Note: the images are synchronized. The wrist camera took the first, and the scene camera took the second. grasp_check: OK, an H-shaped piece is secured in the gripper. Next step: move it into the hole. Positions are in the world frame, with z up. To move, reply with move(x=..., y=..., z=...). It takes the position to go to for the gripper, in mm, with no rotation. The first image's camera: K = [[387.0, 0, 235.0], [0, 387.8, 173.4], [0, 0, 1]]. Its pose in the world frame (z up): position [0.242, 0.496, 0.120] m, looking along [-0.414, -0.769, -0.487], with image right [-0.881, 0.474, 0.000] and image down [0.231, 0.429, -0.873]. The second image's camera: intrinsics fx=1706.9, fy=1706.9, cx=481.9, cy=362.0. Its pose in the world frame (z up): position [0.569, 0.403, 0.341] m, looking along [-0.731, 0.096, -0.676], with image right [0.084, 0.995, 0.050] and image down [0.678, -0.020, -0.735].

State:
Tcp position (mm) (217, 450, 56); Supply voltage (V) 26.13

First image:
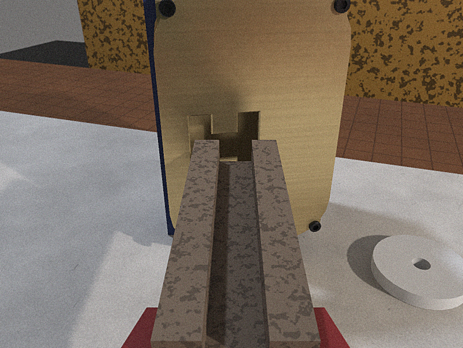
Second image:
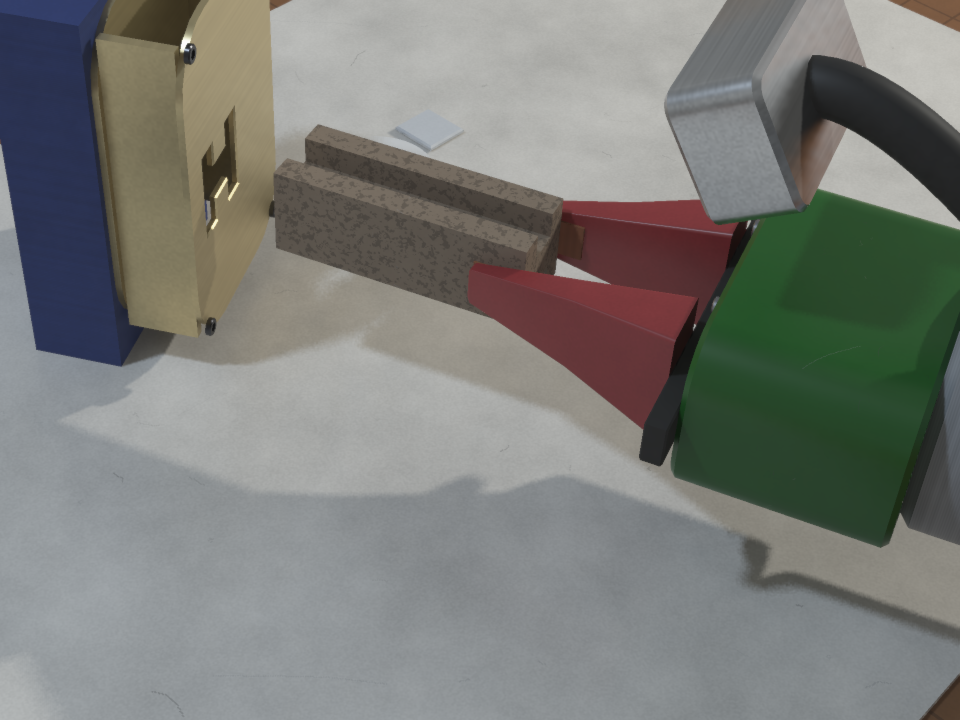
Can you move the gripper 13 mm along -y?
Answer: move(x=217, y=437, z=56)
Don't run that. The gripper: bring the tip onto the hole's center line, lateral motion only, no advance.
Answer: move(x=217, y=450, z=56)
